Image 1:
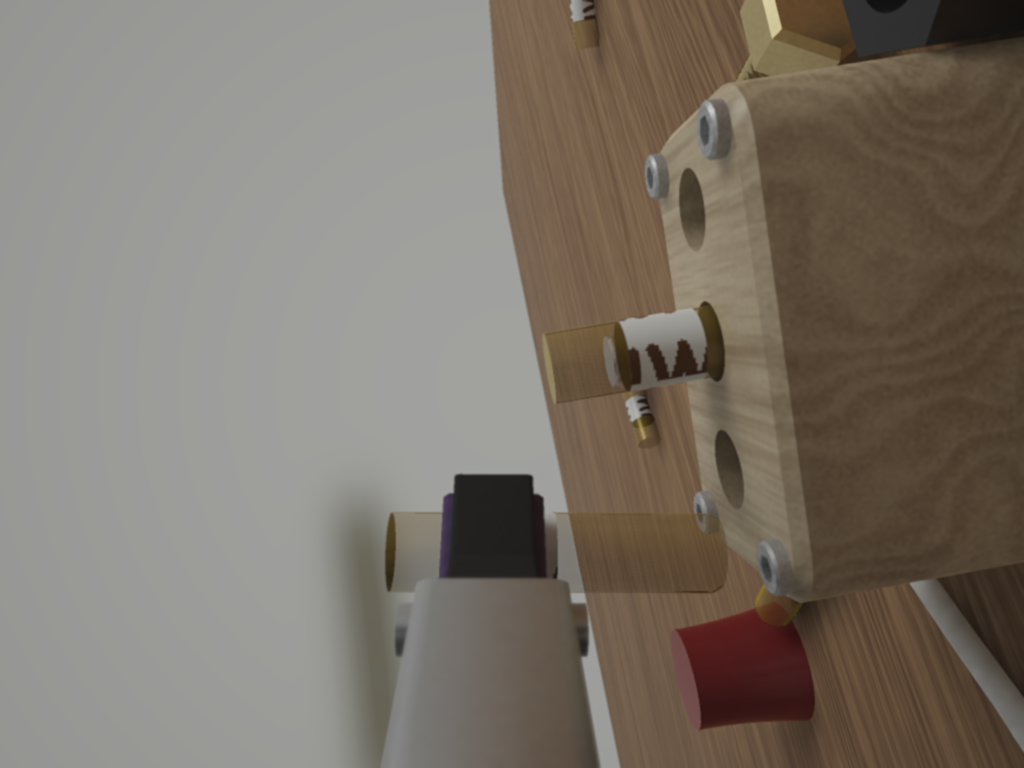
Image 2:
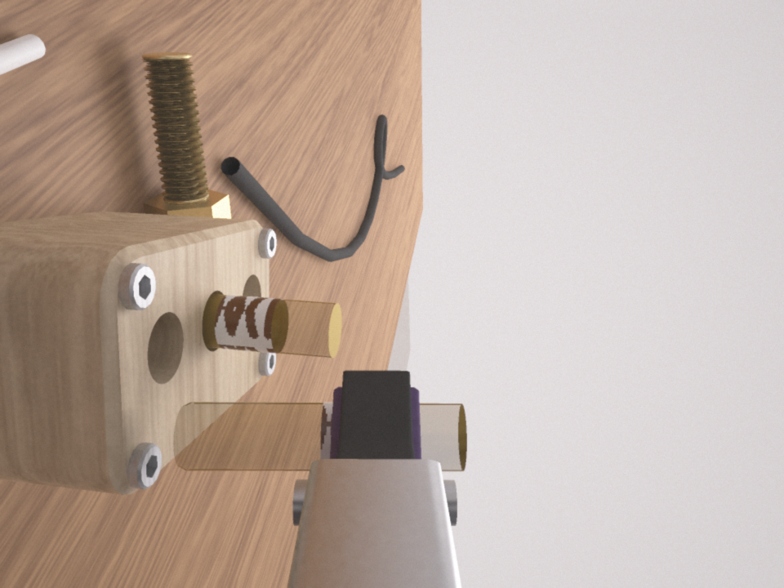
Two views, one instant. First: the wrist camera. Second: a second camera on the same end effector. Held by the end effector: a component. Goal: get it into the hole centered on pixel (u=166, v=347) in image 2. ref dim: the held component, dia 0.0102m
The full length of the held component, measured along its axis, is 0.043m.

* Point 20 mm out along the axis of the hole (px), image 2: (284, 358)
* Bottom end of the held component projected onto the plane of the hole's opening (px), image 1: (765, 544)
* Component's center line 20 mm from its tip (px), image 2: (314, 436)
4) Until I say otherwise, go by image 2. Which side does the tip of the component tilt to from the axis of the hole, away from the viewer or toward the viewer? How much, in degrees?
9° toward
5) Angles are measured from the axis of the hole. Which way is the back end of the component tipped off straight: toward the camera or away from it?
The back end is tipped away from the camera.
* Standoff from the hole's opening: 6.6 mm
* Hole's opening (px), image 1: (728, 469)
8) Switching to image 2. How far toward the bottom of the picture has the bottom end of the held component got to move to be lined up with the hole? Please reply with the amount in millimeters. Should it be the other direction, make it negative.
-13.3
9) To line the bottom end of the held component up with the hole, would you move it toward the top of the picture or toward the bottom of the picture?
Up
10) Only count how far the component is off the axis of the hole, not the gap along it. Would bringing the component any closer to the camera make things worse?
Yes
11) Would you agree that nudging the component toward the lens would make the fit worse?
Yes
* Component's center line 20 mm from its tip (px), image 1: (565, 552)
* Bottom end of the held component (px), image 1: (717, 552)
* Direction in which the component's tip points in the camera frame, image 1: [1.00, 0.01, 0.02]
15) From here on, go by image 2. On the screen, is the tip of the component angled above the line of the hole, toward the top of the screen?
No
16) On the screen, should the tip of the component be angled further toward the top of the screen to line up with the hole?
Yes
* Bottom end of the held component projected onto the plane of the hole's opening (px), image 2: (142, 431)
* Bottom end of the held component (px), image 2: (183, 435)
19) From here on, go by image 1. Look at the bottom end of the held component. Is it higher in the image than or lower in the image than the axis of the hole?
Lower
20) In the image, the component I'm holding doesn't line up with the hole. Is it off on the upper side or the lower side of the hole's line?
lower
